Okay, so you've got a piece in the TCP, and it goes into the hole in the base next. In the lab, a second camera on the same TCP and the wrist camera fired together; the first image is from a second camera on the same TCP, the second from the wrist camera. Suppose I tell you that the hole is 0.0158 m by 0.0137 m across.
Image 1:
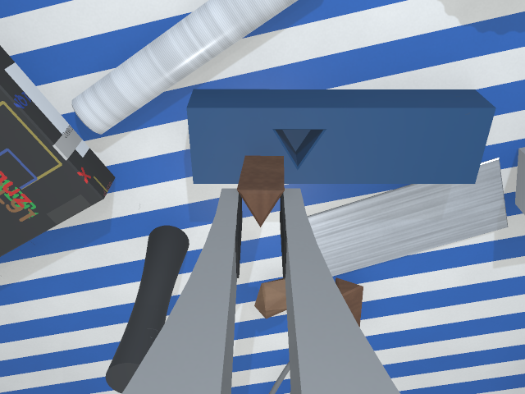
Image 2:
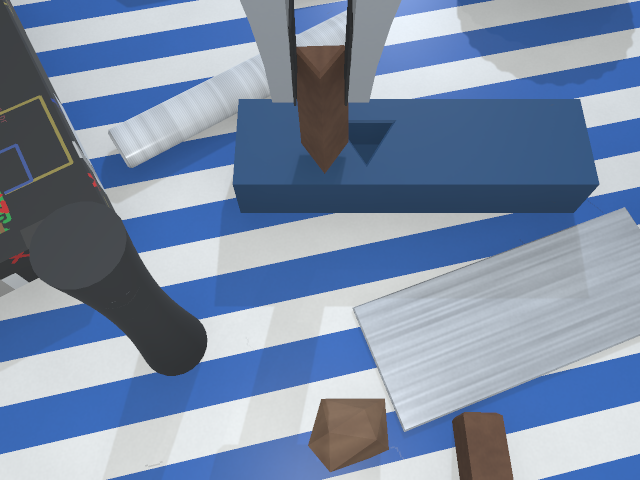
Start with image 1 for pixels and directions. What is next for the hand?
Swing the piece's rear end 10° farther from the camera, pivoting on its leading end. Shift the piece 12.0 mm right and 6.4 mm closer to the camera. Then slide it straight in.
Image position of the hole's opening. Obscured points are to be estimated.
[298, 143]
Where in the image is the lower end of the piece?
[264, 165]
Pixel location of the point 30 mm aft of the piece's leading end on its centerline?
[260, 199]
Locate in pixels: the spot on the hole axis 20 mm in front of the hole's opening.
[303, 172]
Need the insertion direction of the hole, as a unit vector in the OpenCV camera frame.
[0.00, -0.52, 0.85]
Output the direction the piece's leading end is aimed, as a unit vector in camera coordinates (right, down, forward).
[0.04, -0.36, 0.93]
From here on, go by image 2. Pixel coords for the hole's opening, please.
[365, 135]
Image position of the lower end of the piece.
[324, 154]
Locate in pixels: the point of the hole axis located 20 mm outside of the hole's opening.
[371, 89]
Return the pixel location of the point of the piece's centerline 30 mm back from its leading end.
[320, 64]
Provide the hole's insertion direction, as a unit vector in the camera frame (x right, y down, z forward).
[0.00, 0.41, 0.91]
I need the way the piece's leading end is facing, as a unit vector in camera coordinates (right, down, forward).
[0.04, 0.57, 0.82]
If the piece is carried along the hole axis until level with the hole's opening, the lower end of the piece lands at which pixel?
[324, 158]
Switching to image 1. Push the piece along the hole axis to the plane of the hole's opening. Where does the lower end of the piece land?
[264, 163]
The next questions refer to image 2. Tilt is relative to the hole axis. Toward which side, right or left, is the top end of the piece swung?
left
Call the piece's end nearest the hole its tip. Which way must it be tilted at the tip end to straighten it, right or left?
left
